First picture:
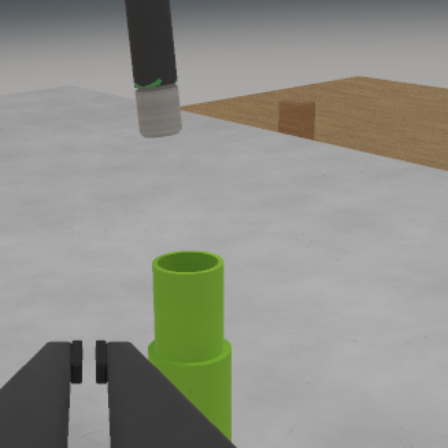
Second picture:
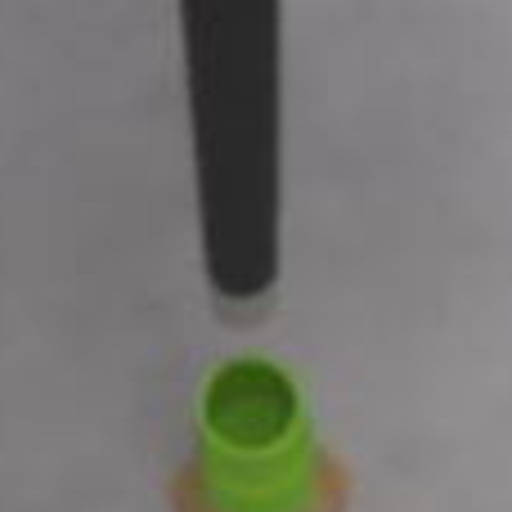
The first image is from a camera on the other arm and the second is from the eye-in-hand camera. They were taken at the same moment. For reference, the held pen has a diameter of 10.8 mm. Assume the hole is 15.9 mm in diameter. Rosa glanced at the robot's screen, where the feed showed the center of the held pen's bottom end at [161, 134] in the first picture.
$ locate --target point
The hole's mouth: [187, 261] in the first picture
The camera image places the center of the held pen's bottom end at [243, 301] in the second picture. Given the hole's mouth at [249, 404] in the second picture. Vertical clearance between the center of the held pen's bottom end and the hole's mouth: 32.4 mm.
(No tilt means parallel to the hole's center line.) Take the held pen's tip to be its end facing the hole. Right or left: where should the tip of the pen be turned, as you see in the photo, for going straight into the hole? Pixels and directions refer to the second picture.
right
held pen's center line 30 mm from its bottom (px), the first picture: [148, 10]

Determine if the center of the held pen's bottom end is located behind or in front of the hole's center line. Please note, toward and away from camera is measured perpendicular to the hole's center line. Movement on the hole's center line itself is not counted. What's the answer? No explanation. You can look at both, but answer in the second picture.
behind

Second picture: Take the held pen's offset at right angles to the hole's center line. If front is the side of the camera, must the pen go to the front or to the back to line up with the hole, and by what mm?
To the front, 7.6 mm.
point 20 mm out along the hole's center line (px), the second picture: [246, 372]

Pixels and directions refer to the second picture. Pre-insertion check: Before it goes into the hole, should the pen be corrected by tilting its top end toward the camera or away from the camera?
Its top end should be tilted 6° toward the camera.

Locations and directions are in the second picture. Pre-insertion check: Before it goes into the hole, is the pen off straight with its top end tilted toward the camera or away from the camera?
Its top end is tilted 6° away from the camera.
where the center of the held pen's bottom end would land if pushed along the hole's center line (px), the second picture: [250, 361]
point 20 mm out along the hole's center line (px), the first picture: [186, 186]
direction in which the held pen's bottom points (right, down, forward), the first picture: [0.13, 0.94, 0.31]
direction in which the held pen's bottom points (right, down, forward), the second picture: [0.08, 0.49, 0.87]
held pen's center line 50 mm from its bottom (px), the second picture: [235, 125]
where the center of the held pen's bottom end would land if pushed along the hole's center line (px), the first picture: [164, 256]
